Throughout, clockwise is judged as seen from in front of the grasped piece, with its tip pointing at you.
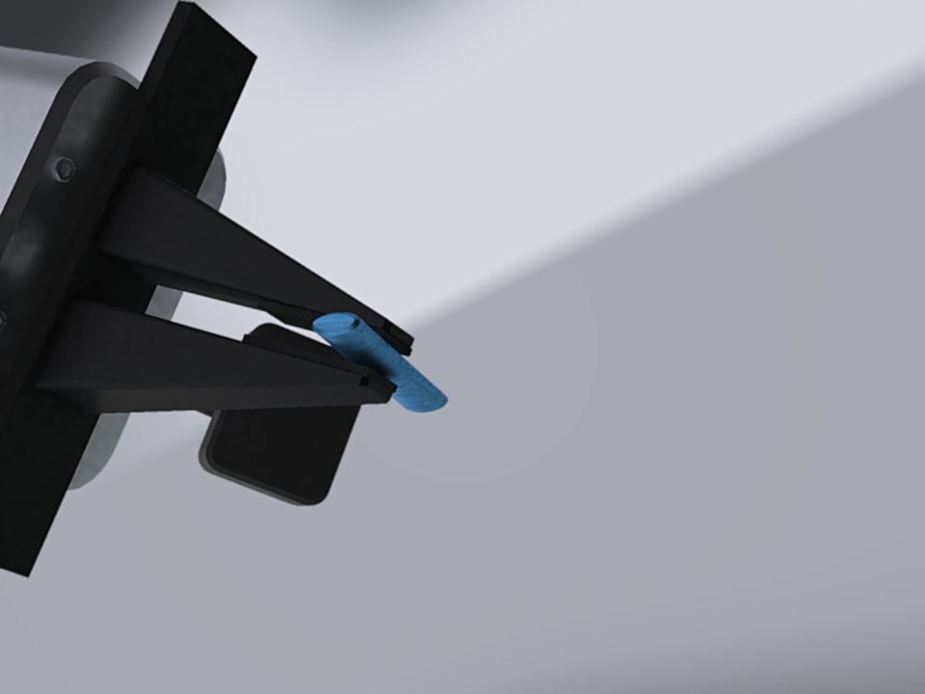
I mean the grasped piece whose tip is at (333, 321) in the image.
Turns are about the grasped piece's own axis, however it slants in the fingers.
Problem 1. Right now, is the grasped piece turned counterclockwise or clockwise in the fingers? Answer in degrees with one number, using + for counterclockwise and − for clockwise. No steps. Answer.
14.9
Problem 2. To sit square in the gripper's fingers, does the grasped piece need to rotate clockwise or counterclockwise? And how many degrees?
14.9° clockwise
